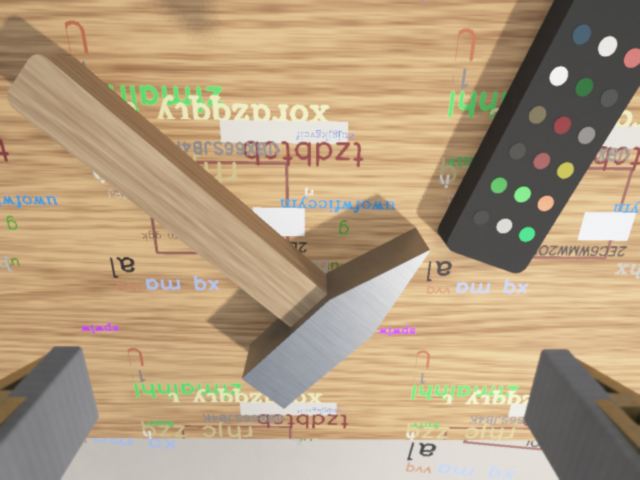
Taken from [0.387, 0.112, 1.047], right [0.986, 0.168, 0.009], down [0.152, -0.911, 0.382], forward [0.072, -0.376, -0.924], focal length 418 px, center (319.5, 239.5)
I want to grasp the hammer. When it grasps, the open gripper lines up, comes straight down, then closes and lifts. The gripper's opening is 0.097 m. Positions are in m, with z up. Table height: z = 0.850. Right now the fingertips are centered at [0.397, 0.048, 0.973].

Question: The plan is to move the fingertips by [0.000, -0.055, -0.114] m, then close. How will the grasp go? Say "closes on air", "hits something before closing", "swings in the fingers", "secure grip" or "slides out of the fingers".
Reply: secure grip
